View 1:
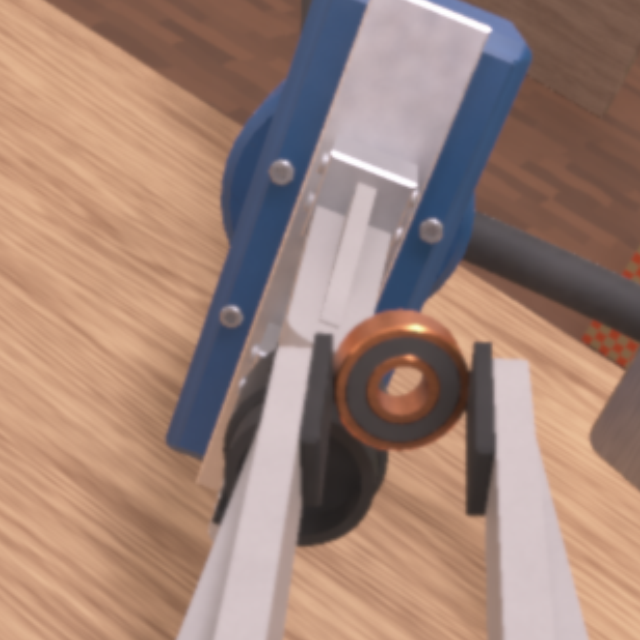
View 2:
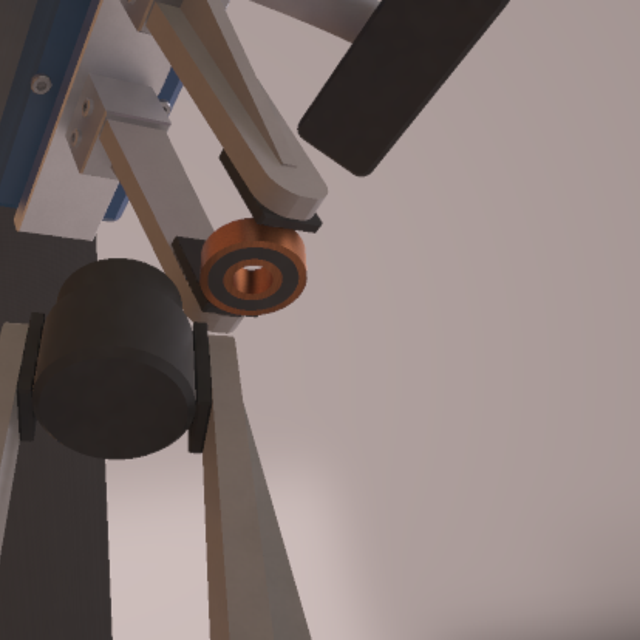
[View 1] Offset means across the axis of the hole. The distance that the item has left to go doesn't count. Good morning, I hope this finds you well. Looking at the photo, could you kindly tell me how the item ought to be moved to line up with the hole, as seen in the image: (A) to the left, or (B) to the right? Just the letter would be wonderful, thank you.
A
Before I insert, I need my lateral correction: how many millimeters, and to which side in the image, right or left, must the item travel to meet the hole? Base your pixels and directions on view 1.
10.8 mm, left
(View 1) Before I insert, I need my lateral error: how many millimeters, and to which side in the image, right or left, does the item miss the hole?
10.8 mm, right
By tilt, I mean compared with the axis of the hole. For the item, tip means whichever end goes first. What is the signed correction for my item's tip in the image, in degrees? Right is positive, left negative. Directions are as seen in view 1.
8.2°
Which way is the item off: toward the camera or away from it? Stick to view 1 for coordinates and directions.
Toward the camera, 19.7 mm.
